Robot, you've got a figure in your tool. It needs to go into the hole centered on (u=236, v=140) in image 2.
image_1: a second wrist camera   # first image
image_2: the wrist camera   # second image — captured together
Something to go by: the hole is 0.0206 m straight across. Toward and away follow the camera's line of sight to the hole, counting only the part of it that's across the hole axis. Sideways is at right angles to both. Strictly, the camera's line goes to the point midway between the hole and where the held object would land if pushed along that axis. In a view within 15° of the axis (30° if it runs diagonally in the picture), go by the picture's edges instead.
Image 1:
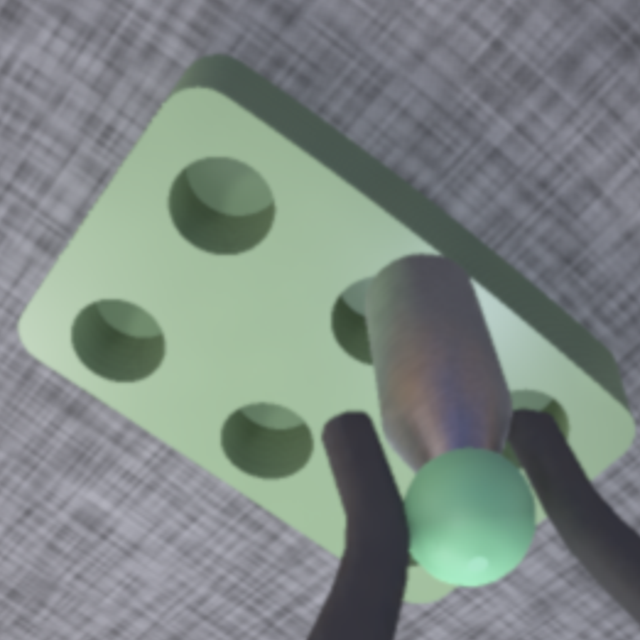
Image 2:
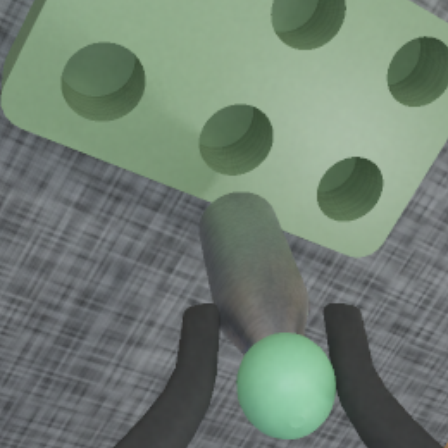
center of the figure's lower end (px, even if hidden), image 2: [237, 226]
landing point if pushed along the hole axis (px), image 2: [220, 193]
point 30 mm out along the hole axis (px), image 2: [270, 190]
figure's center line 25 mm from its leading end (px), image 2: [255, 284]
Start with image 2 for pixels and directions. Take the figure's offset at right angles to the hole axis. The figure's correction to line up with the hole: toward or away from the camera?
Toward
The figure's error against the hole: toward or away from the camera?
Away
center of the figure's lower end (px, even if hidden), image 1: [420, 303]
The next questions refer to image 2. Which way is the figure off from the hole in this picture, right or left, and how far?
Left, 11 mm
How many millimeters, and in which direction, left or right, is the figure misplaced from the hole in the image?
11 mm, left
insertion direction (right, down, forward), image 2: [-0.27, -0.32, 0.91]
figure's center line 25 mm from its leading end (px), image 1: [440, 382]
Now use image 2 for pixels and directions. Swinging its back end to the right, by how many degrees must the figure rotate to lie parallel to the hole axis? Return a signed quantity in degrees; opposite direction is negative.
5.9
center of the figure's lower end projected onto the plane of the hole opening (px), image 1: [418, 257]
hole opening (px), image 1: [382, 322]
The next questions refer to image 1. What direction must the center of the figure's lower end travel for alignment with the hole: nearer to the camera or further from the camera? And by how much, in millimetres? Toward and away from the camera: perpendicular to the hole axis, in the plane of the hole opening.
14 mm further
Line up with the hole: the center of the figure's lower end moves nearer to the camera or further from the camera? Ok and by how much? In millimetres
14 mm further
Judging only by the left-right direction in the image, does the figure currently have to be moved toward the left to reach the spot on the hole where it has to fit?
Yes
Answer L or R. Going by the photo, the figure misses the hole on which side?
R
